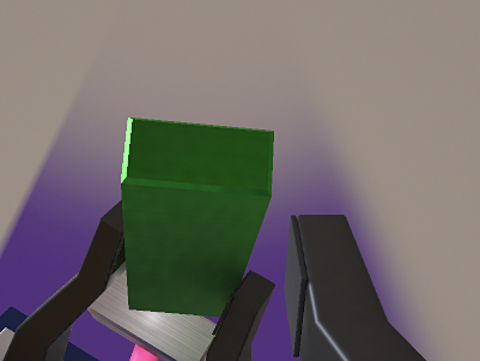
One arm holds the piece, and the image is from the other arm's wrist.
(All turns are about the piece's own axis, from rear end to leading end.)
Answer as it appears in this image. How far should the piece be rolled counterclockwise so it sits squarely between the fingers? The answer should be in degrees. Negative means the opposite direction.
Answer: -27
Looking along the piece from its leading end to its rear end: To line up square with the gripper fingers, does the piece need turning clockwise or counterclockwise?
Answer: clockwise
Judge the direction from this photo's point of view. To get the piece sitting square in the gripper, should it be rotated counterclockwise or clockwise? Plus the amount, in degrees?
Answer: clockwise, 27 degrees
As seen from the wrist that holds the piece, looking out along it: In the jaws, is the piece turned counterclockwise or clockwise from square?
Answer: clockwise
